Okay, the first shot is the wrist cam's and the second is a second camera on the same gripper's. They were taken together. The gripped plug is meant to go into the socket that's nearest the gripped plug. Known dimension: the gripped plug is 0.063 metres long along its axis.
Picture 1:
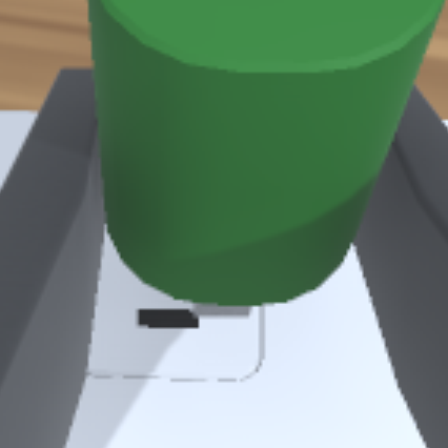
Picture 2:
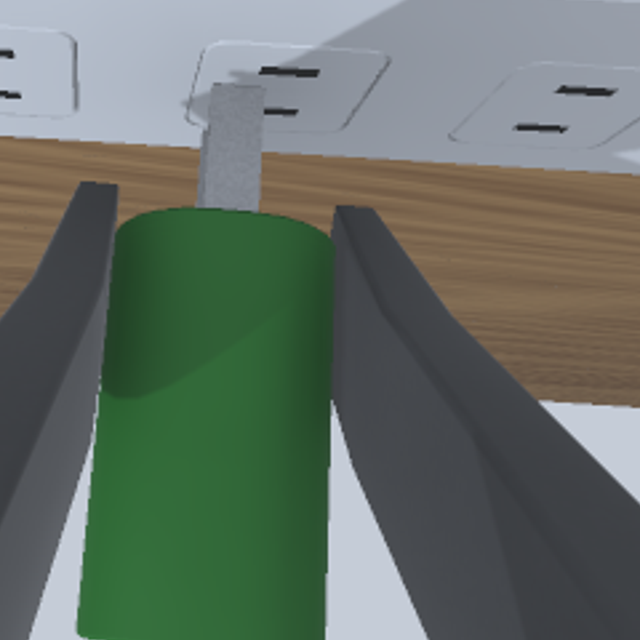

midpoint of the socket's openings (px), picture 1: (170, 269)
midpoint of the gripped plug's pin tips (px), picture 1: (221, 260)
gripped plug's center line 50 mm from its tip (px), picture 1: (254, 21)
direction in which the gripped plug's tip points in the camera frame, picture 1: [0.00, 0.46, 0.89]
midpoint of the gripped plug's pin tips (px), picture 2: (231, 110)
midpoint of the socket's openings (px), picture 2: (279, 92)
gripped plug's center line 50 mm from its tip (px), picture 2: (206, 519)
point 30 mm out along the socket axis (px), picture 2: (276, 326)
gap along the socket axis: 2.8 mm
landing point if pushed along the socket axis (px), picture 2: (232, 89)
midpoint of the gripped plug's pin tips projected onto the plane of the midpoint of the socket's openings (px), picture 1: (221, 271)
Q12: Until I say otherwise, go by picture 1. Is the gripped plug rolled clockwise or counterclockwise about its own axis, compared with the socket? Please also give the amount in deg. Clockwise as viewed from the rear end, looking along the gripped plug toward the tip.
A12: counterclockwise, 1°
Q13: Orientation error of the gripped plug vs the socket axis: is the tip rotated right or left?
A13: left
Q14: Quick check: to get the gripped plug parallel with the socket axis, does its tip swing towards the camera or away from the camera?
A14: towards
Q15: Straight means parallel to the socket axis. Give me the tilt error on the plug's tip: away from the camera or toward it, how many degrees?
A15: Away from the camera, 5°
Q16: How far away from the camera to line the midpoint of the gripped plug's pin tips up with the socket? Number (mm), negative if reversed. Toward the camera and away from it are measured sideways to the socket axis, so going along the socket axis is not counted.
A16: 0.3
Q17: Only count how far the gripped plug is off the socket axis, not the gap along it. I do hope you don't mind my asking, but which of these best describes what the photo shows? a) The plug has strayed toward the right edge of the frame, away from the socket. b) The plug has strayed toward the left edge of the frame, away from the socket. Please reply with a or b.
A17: a
